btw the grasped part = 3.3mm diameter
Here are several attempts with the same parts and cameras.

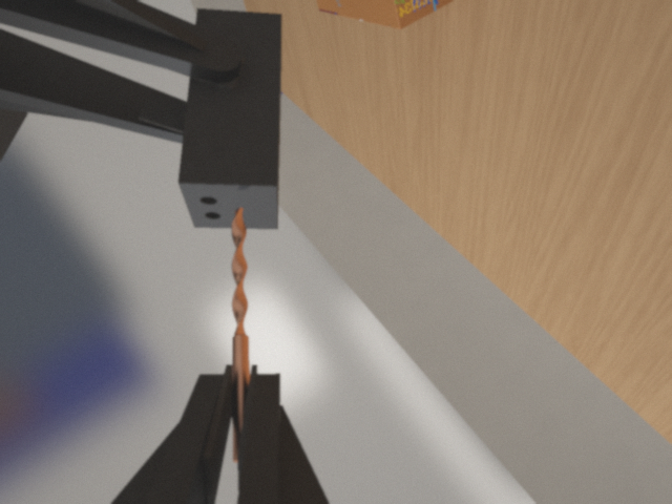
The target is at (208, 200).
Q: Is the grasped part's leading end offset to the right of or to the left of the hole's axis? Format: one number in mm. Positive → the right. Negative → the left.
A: 7

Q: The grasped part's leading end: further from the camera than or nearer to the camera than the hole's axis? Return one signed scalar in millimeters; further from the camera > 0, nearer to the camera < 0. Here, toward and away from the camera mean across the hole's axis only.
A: -5

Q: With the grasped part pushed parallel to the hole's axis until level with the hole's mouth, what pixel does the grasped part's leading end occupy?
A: (239, 192)

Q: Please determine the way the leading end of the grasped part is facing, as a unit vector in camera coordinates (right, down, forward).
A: [-0.09, -0.90, 0.42]

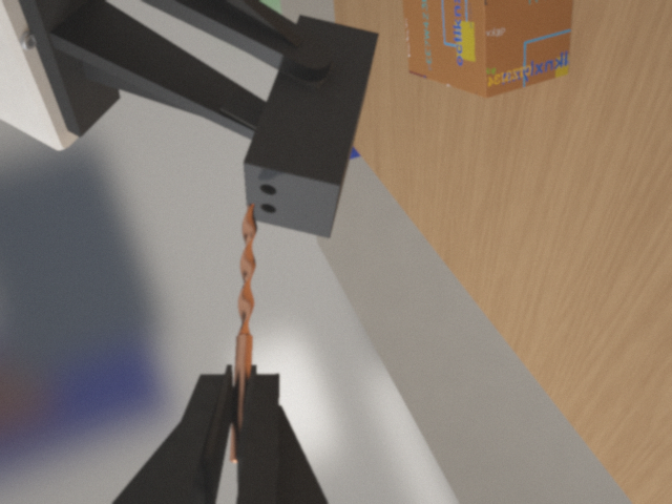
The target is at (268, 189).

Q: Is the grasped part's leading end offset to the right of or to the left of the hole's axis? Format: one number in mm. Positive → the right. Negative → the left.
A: -2

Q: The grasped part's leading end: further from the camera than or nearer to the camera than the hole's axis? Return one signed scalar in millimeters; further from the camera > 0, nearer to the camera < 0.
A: -1

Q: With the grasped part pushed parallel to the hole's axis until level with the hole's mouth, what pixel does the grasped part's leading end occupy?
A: (258, 183)

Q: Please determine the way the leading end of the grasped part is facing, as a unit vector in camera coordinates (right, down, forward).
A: [-0.02, -0.92, 0.38]

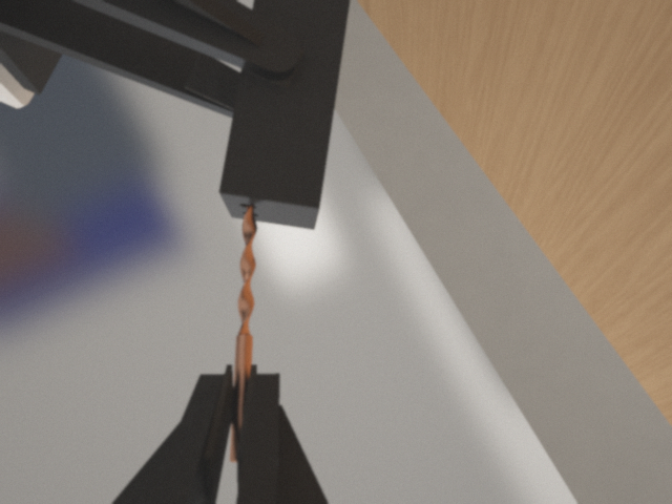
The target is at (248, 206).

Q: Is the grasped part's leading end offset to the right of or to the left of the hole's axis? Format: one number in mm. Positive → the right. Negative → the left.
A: 1

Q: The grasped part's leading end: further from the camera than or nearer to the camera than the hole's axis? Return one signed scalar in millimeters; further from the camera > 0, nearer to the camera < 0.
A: -4

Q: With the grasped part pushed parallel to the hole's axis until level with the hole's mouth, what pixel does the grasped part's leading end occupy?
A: (251, 202)

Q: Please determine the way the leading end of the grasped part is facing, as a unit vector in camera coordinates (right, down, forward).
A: [-0.02, -0.92, 0.38]
